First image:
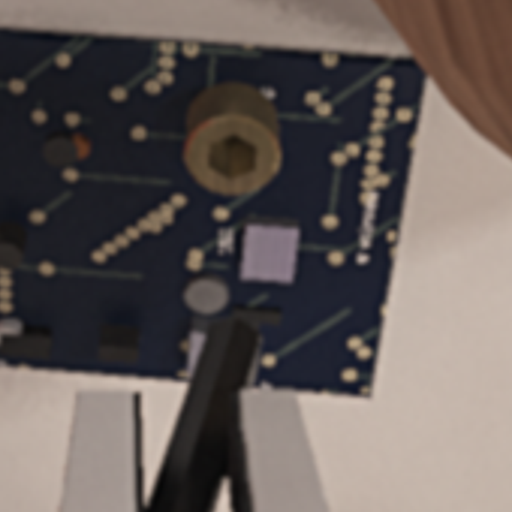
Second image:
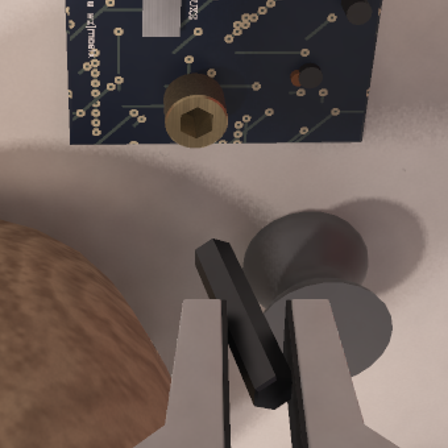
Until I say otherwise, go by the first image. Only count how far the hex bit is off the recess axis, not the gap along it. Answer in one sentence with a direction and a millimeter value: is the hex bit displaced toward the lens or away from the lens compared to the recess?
It is displaced 1 mm toward the lens.

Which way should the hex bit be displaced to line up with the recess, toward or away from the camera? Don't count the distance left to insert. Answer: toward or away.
away

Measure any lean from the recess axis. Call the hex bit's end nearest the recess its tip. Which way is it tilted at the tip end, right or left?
right

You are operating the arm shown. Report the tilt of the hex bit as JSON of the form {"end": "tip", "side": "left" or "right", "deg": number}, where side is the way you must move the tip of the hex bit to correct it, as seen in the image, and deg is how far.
{"end": "tip", "side": "left", "deg": 12}
